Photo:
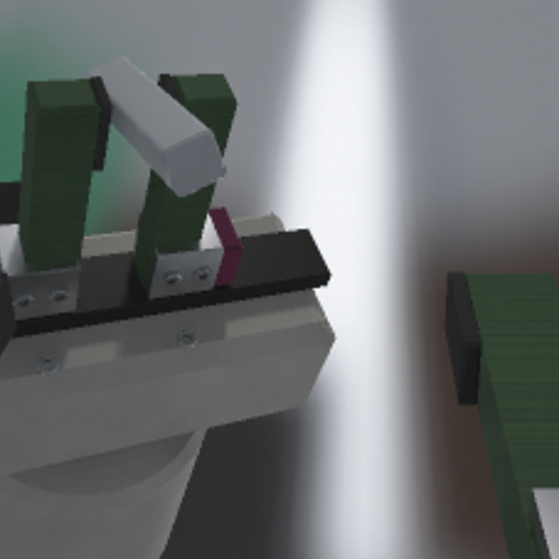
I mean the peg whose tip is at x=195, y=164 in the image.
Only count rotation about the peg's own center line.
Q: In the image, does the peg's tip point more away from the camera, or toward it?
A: Toward

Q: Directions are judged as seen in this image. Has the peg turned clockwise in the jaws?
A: No

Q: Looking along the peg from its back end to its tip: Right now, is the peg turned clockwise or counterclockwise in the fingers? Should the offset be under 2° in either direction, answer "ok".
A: Clockwise

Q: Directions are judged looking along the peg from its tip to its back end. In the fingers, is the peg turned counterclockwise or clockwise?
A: Counterclockwise
